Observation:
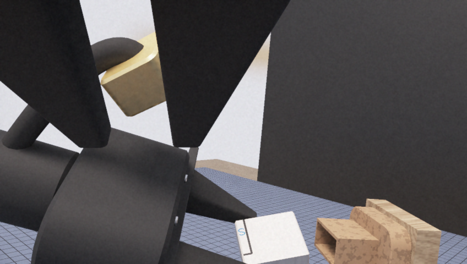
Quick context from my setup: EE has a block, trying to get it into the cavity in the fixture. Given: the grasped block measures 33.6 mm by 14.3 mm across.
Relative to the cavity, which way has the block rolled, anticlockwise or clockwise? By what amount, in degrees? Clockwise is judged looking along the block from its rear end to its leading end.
Clockwise, 29 deg
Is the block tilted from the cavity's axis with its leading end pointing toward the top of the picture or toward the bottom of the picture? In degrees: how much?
Up, 12 deg
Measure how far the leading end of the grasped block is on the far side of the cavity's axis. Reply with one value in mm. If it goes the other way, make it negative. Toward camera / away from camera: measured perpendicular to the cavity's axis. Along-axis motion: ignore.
0.6
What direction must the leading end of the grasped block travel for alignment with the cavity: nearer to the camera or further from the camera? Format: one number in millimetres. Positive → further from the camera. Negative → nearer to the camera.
-0.6
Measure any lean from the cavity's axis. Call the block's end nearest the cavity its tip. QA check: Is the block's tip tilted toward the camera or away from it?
The tip is tilted 5° toward the camera.
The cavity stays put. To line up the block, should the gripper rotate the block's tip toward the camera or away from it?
Rotate the tip 5° away from the camera.
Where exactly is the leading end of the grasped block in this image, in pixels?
[300, 239]
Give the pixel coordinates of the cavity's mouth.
[325, 242]
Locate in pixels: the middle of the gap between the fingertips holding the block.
[254, 245]
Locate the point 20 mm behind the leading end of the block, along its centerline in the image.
[268, 244]
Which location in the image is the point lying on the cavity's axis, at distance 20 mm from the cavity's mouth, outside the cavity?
[293, 240]
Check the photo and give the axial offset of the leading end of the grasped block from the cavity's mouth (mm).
15.1 mm
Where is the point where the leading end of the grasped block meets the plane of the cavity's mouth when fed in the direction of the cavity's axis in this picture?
[324, 240]
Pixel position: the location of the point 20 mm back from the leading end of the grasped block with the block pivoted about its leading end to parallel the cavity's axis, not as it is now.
[268, 237]
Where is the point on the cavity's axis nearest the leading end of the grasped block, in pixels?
[301, 241]
